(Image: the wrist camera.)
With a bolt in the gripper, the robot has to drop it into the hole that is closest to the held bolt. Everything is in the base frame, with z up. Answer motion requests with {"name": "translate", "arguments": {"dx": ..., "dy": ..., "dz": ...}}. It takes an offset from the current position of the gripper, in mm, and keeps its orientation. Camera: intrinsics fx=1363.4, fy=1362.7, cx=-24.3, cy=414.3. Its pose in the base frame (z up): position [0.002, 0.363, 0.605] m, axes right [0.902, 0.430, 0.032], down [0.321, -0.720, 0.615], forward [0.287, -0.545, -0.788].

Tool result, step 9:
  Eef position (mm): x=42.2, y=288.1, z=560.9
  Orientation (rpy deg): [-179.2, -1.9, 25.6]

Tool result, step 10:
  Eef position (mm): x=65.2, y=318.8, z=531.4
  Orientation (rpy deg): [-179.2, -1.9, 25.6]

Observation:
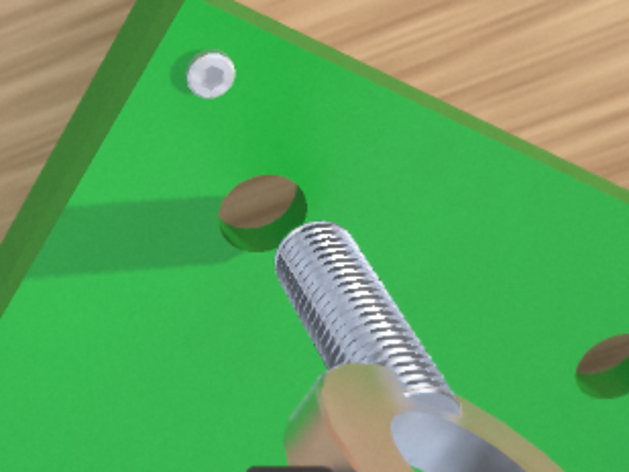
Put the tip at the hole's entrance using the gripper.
{"name": "translate", "arguments": {"dx": -3.9, "dy": -0.7, "dz": -6.0}}
